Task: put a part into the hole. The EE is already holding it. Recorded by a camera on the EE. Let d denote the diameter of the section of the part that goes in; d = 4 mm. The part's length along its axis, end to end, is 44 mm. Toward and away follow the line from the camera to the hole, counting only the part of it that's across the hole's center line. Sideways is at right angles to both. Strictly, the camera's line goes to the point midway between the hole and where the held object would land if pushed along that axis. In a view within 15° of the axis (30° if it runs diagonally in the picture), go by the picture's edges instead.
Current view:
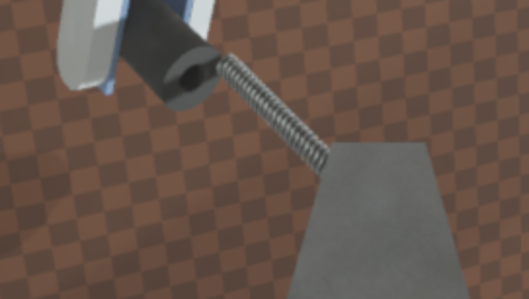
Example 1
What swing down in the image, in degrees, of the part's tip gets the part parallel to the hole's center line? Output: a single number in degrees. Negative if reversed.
2
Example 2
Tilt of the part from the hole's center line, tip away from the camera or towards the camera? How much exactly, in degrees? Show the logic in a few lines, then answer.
If it were straight, the part would be seen about 47° from end-on
It's seen about 53° from end-on
Its rear end leans 53 - 47 = 6° away from the camera, so its tip points towards the camera
Answer: Towards, 6°
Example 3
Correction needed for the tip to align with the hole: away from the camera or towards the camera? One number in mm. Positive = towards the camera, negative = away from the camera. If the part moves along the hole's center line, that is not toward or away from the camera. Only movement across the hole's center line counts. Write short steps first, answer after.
Tip at (225, 63), hole at (193, 78)
Gap along the axis ≈ 0.3 mm
Pushed straight in, it lands at (224, 62)
Its miss has a component of 12.5 px away from the camera
Scale that way ≈ 4.08 px/mm
Offset = 12.5 / 4.08 = 3.1 mm
Answer: 3.1
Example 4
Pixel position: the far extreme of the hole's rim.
(200, 85)
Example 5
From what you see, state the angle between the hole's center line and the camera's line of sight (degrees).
47°
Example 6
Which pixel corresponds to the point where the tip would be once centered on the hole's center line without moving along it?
(194, 79)
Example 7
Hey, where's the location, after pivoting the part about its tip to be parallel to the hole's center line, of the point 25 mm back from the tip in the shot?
(316, 147)
